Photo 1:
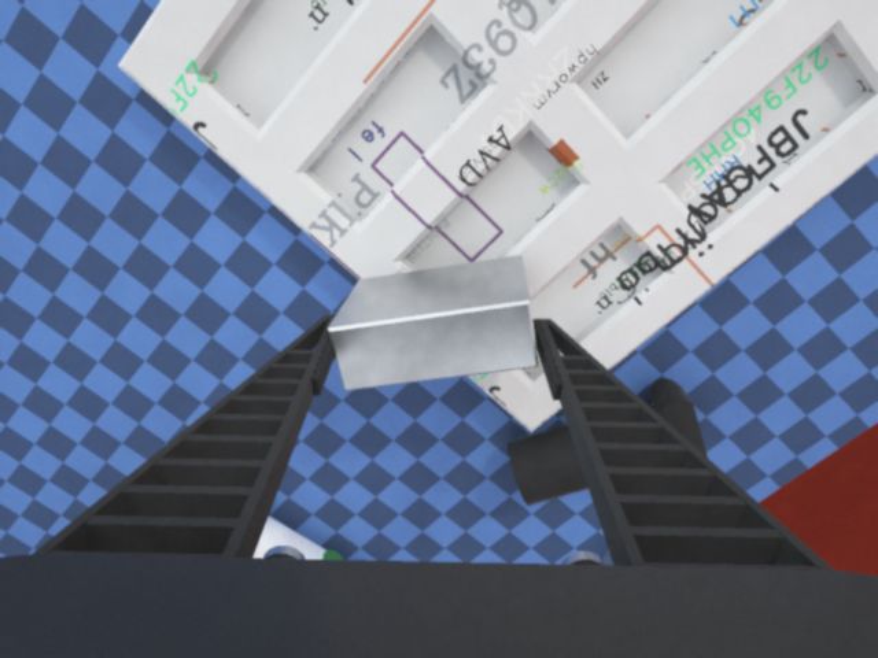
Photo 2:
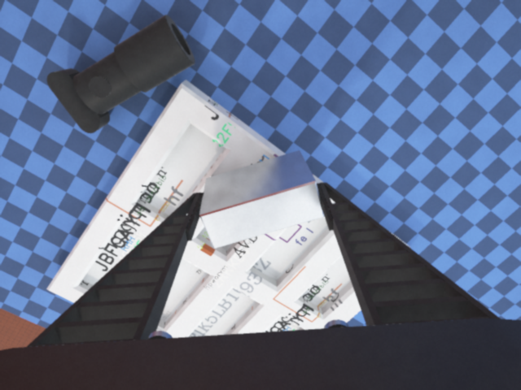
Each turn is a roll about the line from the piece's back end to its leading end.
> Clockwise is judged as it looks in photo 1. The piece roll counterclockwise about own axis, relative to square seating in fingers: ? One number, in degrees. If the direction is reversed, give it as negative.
+11

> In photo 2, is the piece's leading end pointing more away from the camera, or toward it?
away

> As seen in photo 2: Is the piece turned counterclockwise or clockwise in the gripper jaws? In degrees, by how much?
counterclockwise, 11 degrees

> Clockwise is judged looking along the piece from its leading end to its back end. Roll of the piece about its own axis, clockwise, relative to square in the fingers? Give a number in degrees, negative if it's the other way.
+11
